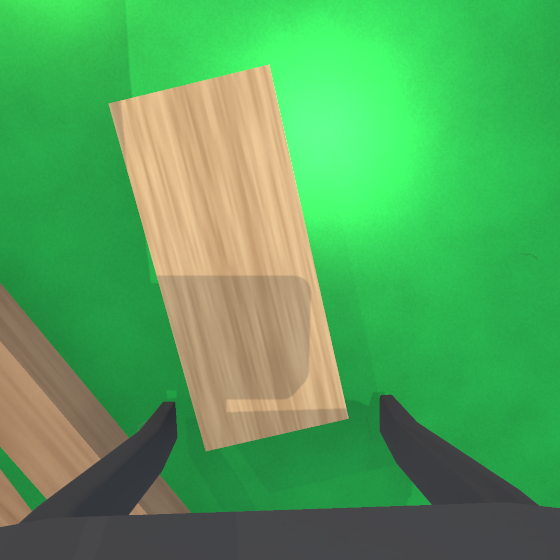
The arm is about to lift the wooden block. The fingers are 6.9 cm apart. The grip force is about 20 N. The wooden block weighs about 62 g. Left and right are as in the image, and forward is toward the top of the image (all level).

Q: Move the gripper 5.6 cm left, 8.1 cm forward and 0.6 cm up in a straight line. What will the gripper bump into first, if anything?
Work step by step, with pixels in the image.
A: Path of the gripper's tip: [278, 417] to [89, 167]
Height above the table: 0.8 cm to 1.4 cm
After 3.0 cm, a finger hits the wooden block at [333, 365].
Answer: The wooden block
